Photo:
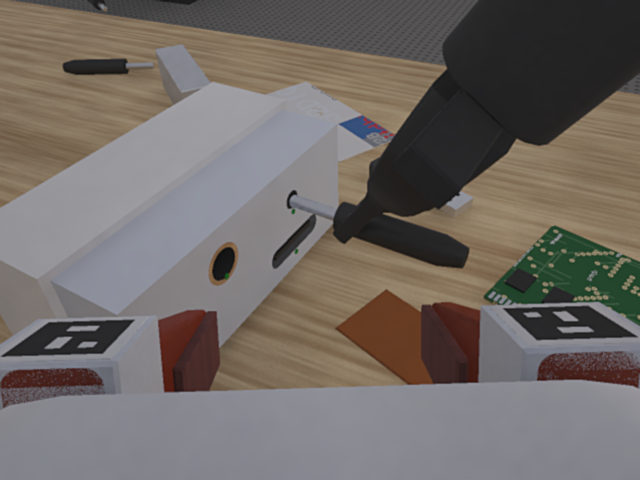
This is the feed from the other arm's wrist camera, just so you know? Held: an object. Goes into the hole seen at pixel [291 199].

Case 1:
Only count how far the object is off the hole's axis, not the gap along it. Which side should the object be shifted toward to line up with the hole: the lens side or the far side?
the far side
